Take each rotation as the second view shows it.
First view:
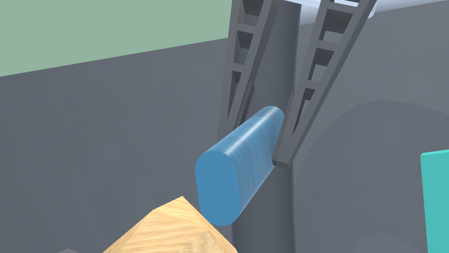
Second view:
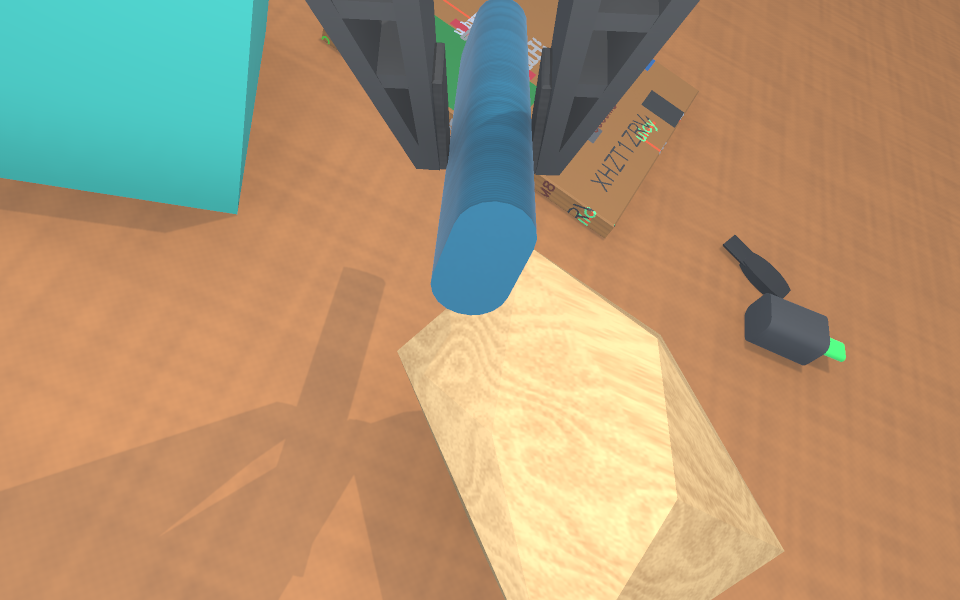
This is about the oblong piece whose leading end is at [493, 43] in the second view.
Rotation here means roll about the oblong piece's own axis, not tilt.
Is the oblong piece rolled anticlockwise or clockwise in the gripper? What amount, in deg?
18.5° clockwise
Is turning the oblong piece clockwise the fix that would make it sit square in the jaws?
no
